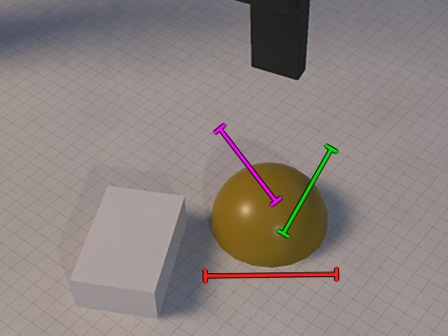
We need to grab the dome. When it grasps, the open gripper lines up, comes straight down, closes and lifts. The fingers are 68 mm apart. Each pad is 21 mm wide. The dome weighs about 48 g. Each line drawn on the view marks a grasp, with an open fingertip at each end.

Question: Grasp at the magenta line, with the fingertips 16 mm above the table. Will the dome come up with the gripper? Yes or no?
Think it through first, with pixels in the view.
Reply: Open fingertips: (219, 128) and (276, 201)
Way in: a finger hits the dome at (267, 184).
Answer: No
